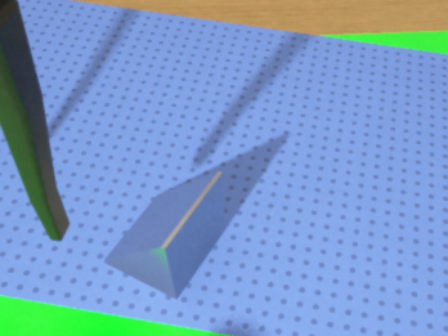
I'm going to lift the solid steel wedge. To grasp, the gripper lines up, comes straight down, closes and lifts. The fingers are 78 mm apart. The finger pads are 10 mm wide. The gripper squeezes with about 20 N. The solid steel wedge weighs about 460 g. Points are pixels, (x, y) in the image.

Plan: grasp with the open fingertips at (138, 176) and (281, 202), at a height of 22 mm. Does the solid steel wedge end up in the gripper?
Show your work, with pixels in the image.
Way in: clear.
The fingers overlap it by 12 mm from their tips.
They meet a corner or a slope.
That's too steep for friction to hold.
Answer: No.
